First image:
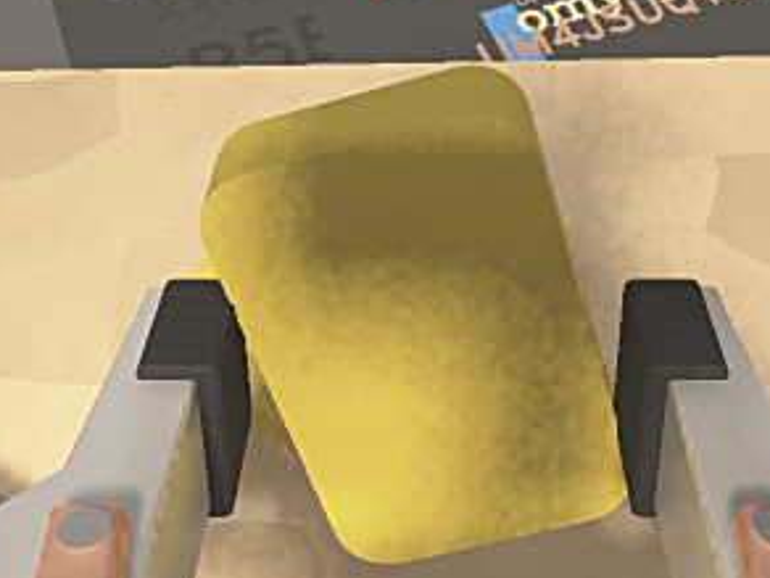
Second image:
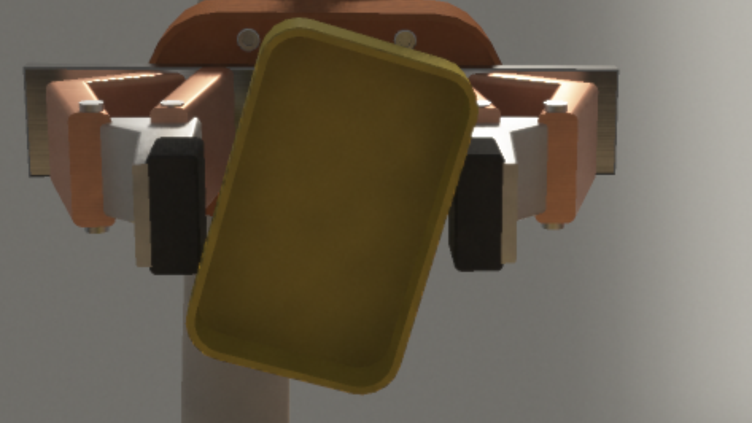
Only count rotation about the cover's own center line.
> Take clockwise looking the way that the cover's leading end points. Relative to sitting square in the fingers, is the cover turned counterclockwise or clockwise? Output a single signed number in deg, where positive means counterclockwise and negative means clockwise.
16
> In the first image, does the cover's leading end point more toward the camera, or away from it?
Away
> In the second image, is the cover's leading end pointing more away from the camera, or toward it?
Toward
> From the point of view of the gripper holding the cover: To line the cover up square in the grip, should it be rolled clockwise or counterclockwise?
Clockwise
